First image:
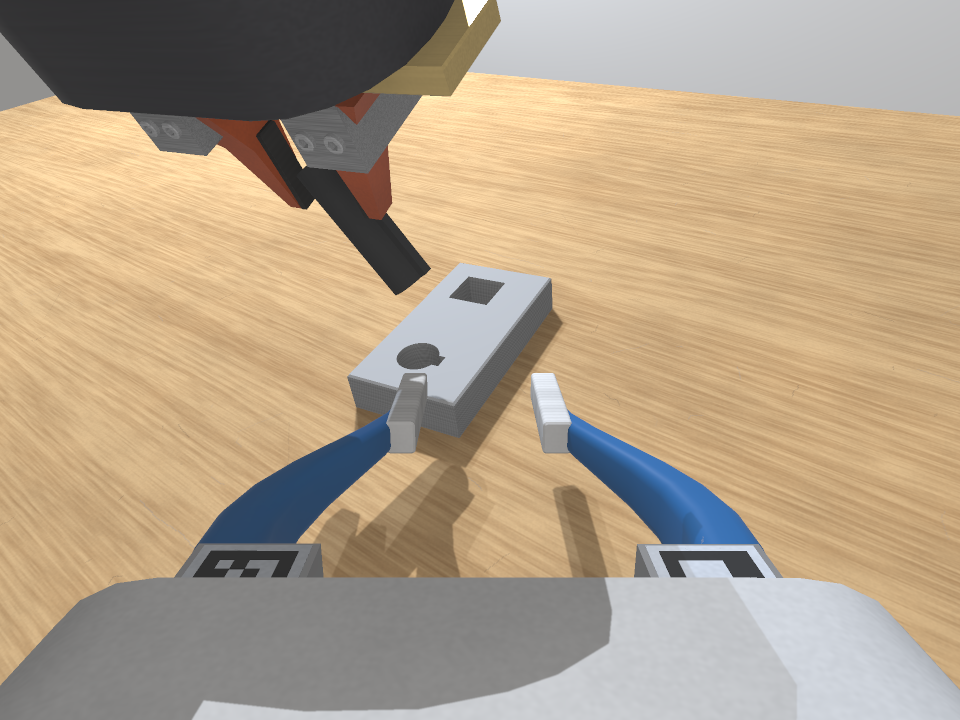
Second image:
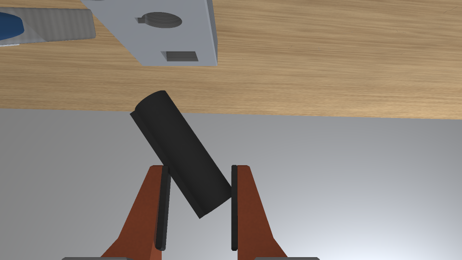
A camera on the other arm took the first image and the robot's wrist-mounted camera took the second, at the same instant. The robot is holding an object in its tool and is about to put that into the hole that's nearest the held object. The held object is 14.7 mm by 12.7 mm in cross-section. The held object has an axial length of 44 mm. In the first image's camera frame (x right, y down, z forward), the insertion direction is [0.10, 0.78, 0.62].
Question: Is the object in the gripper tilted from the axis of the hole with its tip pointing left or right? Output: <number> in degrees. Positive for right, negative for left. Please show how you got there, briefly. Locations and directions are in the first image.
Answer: Tip at [411, 281]
30 mm back along its center line: [345, 201]
If it were straight, that would be at [393, 187]
The difference has a component of 50.4 px left
At about 3.57 px/mm, that's 50.4 / 3.57 = 14.1 mm
Its tail end leans asin(14.1 / 30) = 28° that way, so its tip points right
So: 28
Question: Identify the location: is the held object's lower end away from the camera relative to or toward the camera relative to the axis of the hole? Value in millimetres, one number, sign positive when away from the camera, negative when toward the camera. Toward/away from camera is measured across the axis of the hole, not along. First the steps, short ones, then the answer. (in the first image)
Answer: The first image: tip at [411, 281], hole at [418, 355]
The second image: tip at [150, 101], hole at [162, 20]
Let g be the gap along the axis, d the offset away from the first image's camera, and s the offset to the right in the first image
s ≈ 2.5 mm
In the first image it looks 22.4 mm out along the axis: 0.8 g + 0.59 d = 22.4
In the second image it looks -3.4 mm across the axis (right is positive): 0.77 d - 0.64 s = -3.4
Solving: g = 29.7 mm, d = -2.3 mm
So: -2.3
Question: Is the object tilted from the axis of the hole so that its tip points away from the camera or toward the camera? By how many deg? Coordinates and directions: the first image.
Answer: Toward, 22°
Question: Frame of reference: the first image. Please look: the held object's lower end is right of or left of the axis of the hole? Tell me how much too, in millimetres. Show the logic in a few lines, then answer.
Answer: Tip at [411, 281], hole at [418, 355]
Gap along the axis ≈ 29.5 mm
Pushed straight in, it lands at [426, 358]
Its miss has a component of 7.6 px right
Scale that way ≈ 3.01 px/mm
Offset = 7.6 / 3.01 = 2.5 mm
So: Right, 2.5 mm
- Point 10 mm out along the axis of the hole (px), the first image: [413, 331]
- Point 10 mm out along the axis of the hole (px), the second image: [161, 47]
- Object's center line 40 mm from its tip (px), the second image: [214, 195]
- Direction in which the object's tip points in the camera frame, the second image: [-0.57, -0.81, 0.11]
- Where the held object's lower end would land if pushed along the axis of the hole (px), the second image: [152, 20]
